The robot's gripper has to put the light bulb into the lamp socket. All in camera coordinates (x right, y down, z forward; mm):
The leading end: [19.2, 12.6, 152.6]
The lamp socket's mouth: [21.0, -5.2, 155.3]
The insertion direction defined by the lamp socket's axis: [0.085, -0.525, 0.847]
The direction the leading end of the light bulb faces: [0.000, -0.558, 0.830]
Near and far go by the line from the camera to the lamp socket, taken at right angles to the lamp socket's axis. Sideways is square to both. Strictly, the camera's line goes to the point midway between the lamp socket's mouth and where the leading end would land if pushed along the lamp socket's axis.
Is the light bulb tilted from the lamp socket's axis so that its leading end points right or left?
Left

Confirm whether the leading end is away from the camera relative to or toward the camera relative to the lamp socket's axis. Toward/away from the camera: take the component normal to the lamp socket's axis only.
Away

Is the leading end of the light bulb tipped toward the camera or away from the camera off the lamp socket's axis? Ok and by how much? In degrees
Toward, 2.7°

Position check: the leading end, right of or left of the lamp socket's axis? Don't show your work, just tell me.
Left
